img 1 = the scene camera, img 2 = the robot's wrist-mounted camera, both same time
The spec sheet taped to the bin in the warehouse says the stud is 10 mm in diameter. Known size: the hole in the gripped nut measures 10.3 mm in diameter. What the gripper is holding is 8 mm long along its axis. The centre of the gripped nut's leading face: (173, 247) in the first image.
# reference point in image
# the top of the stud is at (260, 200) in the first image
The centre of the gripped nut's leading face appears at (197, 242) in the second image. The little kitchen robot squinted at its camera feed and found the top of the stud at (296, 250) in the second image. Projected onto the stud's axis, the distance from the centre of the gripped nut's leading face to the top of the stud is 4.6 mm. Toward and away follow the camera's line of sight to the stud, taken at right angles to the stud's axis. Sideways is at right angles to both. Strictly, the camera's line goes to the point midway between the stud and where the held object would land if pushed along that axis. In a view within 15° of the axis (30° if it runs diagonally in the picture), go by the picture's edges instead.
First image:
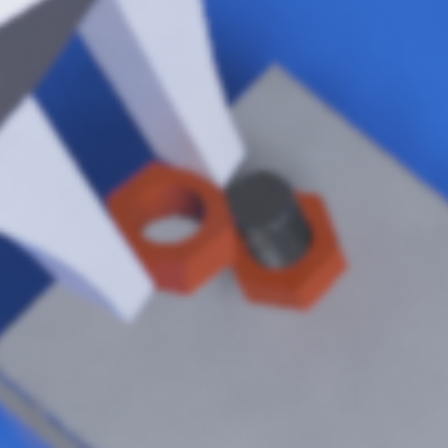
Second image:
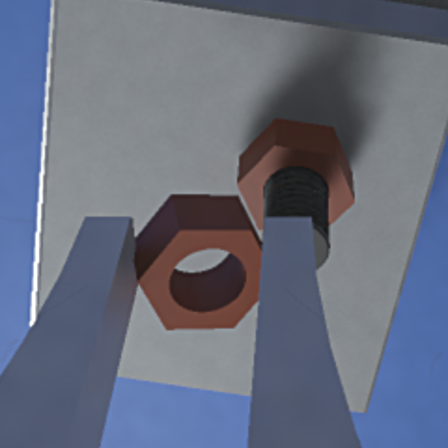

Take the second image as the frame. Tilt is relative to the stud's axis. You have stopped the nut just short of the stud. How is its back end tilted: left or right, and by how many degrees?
Right, 14°

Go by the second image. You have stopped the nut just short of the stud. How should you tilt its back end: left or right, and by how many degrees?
Left, 14°

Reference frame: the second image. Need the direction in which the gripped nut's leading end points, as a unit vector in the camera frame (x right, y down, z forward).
[-0.19, -0.46, 0.87]

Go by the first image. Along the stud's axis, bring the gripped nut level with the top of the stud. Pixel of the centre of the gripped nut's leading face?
(180, 259)

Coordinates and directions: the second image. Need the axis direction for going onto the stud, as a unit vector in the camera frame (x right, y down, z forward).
[0.06, -0.48, 0.88]

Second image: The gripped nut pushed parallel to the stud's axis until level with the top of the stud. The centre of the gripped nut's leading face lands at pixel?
(199, 222)

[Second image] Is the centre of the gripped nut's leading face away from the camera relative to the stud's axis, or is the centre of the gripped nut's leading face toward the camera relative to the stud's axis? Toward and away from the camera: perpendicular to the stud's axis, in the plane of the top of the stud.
toward

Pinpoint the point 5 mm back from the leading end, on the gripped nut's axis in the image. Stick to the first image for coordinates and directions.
(170, 226)

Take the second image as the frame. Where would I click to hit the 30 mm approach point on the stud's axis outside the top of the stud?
(295, 410)

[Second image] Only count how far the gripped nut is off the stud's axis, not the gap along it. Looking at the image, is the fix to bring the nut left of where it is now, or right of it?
The fix is to bring it right.

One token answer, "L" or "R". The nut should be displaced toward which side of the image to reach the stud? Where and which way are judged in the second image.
R

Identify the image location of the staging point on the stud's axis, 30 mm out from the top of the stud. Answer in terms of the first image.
(216, 111)

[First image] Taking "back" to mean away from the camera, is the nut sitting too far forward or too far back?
too far forward

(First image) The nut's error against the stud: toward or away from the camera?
Toward

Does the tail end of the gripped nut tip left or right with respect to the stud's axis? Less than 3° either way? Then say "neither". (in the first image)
right

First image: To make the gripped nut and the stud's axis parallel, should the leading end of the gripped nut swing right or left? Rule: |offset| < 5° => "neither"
right
